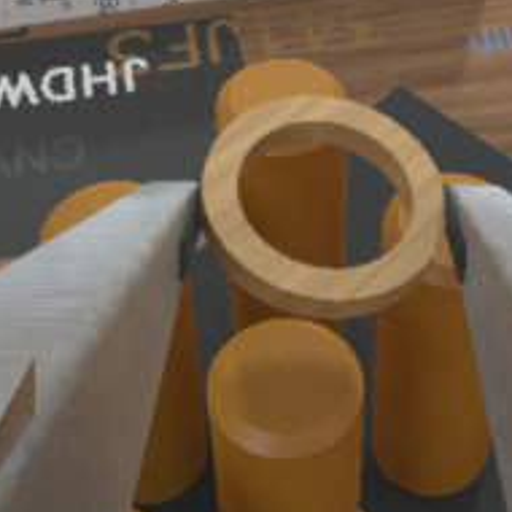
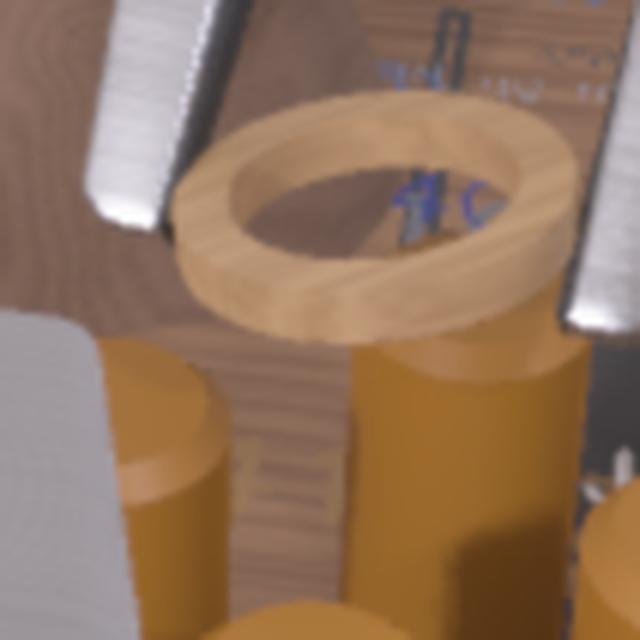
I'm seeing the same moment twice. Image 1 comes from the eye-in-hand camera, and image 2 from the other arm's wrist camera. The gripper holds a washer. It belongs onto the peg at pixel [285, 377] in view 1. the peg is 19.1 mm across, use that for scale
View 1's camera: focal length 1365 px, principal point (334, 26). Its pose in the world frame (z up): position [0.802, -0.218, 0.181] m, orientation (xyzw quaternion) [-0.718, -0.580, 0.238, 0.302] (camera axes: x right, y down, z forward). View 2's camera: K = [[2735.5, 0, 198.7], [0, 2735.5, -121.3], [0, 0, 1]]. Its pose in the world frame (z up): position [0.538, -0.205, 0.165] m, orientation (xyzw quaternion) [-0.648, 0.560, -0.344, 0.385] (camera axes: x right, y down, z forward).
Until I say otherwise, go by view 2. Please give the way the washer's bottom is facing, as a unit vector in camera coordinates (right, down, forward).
[0.13, 0.92, 0.37]

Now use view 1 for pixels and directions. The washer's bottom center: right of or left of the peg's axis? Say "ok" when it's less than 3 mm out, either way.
right

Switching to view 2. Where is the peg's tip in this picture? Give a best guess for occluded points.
(474, 286)

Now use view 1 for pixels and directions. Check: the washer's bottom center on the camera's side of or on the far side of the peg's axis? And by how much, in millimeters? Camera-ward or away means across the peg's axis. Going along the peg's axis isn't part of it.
14 mm to the far side

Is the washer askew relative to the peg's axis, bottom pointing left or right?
left

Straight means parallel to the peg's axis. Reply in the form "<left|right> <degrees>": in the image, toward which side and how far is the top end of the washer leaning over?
right 10

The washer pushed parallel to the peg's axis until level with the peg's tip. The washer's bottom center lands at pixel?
(319, 276)

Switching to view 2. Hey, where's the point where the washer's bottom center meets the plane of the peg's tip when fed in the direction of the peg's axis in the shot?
(371, 382)

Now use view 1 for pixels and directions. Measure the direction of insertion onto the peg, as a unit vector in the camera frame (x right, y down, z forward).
[-0.01, 0.71, 0.70]

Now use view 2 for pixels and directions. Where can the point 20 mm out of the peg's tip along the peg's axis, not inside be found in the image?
(491, 70)

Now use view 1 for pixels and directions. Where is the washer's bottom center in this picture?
(319, 212)

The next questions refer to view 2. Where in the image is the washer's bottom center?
(379, 237)

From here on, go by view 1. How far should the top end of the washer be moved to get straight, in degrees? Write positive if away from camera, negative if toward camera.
+3°

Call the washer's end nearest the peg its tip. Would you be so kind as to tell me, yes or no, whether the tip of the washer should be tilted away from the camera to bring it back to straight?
No
